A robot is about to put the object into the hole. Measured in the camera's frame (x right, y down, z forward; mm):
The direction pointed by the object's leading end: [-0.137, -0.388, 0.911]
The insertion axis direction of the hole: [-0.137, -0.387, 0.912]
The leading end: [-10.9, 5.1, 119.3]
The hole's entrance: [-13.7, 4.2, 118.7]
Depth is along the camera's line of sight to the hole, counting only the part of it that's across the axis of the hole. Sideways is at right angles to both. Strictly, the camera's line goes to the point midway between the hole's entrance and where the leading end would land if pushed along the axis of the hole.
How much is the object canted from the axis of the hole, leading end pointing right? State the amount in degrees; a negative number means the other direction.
0.0
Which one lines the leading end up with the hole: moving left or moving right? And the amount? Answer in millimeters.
left, 2.7 mm
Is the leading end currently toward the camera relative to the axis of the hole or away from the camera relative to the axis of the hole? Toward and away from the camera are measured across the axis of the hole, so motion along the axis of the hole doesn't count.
away
